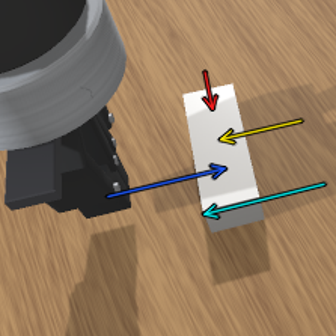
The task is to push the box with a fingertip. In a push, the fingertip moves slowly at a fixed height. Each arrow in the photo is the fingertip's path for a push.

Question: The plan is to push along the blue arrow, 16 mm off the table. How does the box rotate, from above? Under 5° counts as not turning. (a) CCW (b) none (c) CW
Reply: a

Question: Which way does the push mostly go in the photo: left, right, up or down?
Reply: right
